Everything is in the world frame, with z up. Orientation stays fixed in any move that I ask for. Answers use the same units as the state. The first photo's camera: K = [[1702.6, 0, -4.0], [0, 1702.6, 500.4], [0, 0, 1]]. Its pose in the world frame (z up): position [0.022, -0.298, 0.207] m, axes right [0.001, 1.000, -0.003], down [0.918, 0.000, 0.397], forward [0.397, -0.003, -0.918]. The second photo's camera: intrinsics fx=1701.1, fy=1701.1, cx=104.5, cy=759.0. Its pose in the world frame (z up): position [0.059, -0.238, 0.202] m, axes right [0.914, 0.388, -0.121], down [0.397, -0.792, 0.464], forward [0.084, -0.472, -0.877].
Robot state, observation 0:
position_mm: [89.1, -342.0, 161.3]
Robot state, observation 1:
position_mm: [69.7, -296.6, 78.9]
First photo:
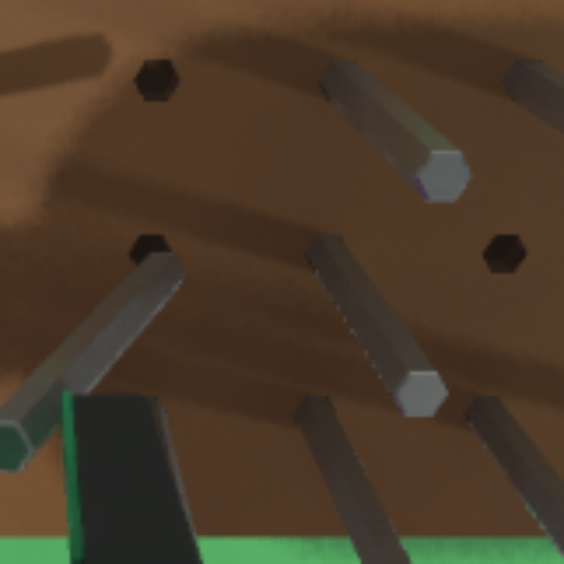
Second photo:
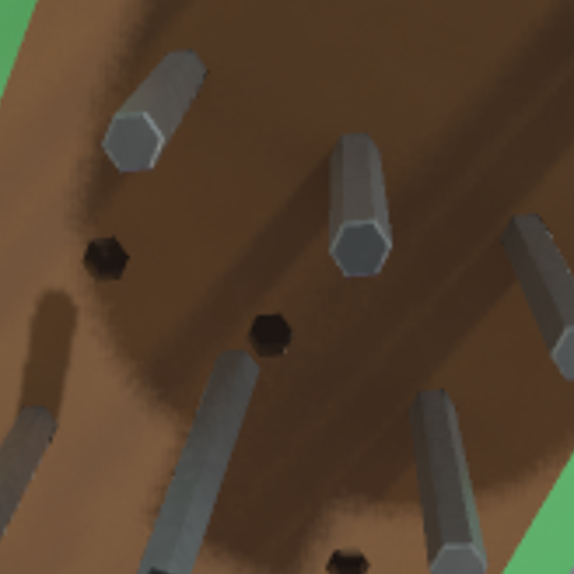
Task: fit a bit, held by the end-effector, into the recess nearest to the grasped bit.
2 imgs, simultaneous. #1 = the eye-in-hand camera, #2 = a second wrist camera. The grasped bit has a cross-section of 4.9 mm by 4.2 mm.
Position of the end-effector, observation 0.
[89.1, -342.0, 161.3]

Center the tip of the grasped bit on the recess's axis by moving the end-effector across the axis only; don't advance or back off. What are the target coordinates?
[72.6, -296.5, 78.9]
